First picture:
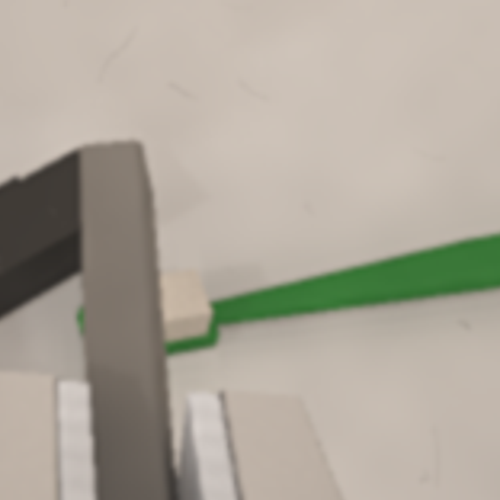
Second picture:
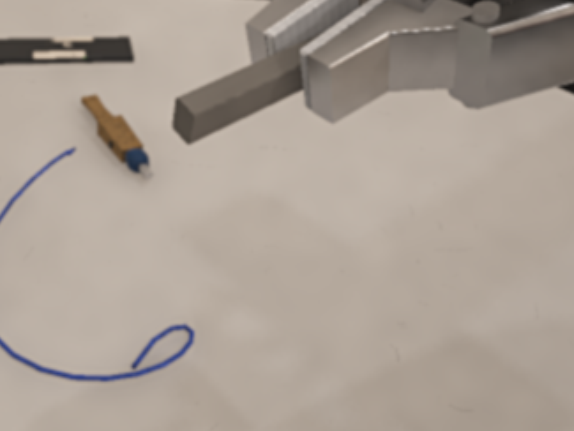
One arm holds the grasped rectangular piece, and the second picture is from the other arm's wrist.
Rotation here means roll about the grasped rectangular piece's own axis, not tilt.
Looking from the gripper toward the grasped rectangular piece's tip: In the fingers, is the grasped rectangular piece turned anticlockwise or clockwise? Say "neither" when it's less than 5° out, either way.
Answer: anticlockwise
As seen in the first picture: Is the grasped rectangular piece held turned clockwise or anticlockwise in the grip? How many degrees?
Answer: anticlockwise, 14°
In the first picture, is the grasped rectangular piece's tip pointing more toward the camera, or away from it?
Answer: away
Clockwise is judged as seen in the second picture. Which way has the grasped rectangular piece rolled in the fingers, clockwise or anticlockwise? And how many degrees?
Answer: clockwise, 14°
